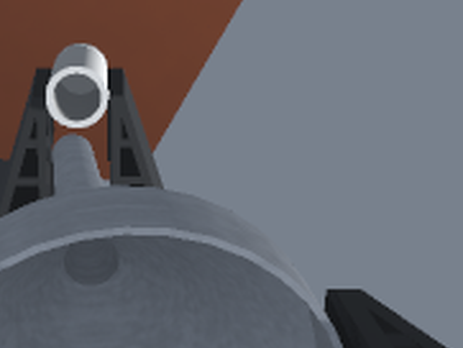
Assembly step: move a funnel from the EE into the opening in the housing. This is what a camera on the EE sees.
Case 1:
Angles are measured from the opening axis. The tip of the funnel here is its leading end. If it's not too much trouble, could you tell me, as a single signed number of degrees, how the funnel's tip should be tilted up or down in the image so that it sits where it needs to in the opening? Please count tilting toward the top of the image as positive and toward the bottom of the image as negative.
-5°

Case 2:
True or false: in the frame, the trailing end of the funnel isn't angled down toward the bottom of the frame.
False

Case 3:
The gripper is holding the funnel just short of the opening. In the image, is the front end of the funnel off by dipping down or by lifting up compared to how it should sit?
up

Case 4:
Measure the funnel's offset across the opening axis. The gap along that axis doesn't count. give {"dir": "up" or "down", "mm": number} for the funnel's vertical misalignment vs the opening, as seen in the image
{"dir": "down", "mm": 3.9}

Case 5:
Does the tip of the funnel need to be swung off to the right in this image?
Yes.

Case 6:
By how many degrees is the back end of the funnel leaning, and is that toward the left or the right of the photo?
5°, toward the right.

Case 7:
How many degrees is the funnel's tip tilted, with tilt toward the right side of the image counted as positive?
-5°
